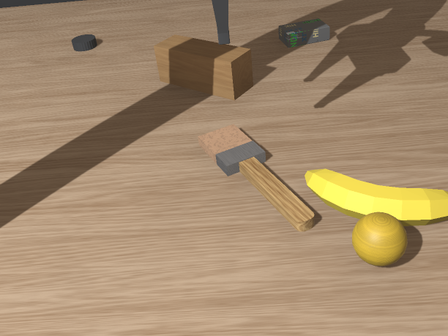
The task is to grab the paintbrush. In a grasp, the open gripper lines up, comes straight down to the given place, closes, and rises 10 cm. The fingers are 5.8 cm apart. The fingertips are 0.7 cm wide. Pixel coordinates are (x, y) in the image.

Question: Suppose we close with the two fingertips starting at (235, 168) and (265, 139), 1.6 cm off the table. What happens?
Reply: The fingers miss it, and close on air.
